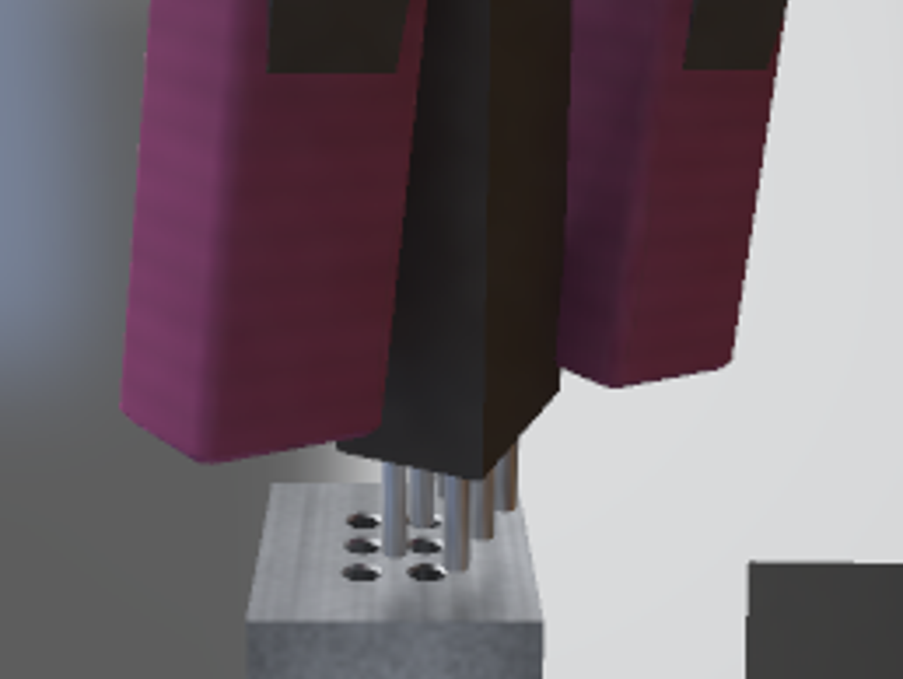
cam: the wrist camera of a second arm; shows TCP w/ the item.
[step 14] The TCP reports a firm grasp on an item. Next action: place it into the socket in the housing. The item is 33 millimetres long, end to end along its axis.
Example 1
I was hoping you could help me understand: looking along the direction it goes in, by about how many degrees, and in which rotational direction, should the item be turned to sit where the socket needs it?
25° counterclockwise

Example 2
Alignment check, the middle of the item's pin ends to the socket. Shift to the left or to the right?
left

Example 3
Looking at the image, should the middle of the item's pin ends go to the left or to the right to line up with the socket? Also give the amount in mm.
left, 3.1 mm

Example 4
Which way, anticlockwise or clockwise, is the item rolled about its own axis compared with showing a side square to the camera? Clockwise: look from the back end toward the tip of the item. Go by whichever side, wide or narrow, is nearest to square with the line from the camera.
clockwise

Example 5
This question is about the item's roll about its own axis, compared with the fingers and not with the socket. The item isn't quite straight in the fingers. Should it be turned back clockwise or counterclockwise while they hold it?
It should be turned back clockwise, 26 degrees.

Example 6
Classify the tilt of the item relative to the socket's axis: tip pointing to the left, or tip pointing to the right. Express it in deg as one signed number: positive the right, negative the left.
0

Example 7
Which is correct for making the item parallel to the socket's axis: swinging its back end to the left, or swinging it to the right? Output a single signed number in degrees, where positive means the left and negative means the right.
0

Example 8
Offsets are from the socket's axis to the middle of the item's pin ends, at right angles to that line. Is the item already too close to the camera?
Yes

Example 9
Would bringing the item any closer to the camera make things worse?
Yes

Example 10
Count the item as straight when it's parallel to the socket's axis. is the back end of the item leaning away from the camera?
no

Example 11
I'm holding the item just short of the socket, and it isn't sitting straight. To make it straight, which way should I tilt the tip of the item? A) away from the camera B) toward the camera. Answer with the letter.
B

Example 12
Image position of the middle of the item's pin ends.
(451, 528)

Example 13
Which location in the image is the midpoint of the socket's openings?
(394, 545)

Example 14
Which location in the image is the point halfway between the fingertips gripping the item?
(456, 389)

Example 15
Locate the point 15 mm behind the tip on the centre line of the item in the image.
(454, 268)

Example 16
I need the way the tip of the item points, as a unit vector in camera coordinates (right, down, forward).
[0.00, 0.95, 0.31]

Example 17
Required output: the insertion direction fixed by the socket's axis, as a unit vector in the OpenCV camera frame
[0.00, 0.98, 0.21]

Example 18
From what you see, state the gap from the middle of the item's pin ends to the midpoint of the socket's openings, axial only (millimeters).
2.1 mm

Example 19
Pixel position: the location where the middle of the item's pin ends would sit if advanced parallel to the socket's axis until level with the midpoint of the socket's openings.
(451, 564)

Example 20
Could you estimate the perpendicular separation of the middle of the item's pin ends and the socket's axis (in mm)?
4.0 mm
